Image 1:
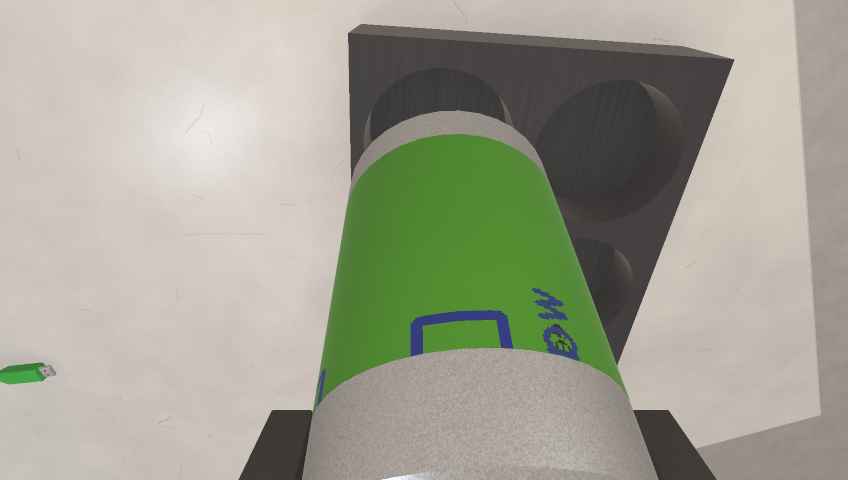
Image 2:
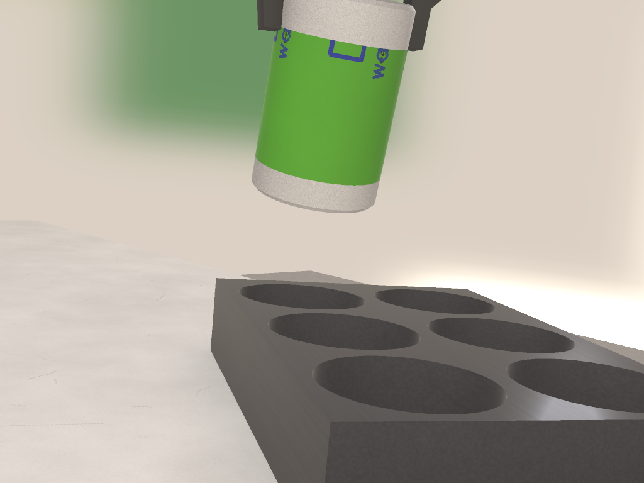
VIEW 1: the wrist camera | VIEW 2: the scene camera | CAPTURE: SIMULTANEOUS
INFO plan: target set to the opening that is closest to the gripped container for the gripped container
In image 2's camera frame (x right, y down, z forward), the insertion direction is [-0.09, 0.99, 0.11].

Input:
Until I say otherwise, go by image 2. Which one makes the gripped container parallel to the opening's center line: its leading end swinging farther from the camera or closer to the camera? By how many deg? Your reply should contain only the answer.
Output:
Closer, 13 degrees
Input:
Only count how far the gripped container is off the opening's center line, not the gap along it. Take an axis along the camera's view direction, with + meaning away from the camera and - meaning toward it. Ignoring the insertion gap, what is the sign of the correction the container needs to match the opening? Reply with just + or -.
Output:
-
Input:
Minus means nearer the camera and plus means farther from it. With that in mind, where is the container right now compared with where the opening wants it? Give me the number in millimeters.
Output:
+1.3 mm
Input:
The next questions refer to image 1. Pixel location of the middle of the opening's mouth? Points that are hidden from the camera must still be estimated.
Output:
[439, 147]
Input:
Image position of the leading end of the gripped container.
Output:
[447, 195]
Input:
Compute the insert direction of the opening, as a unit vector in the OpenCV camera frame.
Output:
[0.00, -0.50, 0.87]
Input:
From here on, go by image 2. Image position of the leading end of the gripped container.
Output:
[312, 193]
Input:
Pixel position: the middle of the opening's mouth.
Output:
[302, 295]
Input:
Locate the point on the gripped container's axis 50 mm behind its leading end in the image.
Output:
[332, 88]
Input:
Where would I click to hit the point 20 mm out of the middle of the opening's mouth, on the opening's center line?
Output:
[305, 254]
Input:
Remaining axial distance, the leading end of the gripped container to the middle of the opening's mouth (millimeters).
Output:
49.2 mm
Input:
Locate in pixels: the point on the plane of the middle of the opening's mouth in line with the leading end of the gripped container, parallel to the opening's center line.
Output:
[303, 295]
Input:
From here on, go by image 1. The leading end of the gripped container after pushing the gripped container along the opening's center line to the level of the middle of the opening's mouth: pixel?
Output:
[441, 145]
